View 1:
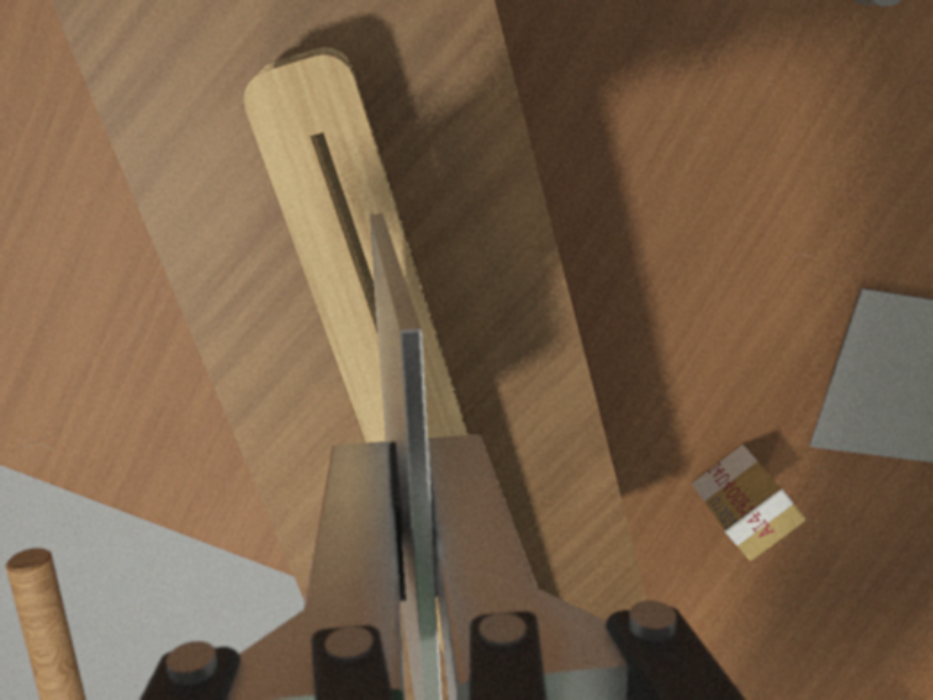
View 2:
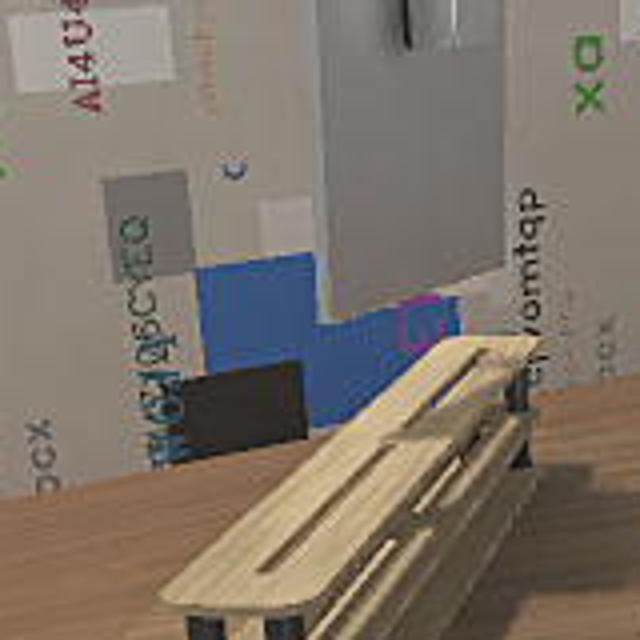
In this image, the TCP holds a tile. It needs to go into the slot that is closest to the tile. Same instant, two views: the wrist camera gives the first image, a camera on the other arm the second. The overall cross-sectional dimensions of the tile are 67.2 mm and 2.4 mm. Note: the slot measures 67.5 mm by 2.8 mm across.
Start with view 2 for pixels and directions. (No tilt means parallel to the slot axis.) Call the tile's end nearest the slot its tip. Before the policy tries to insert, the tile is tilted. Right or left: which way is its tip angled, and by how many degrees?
Left, 1.9 degrees
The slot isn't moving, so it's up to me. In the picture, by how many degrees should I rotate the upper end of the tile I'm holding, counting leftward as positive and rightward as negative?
1.9°
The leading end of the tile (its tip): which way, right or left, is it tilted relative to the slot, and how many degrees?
Left, 1.9°
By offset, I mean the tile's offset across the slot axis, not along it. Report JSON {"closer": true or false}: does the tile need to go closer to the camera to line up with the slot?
{"closer": false}
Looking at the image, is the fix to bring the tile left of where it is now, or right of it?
The fix is to bring it right.
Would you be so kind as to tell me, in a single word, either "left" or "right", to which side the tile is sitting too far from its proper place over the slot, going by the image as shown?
left
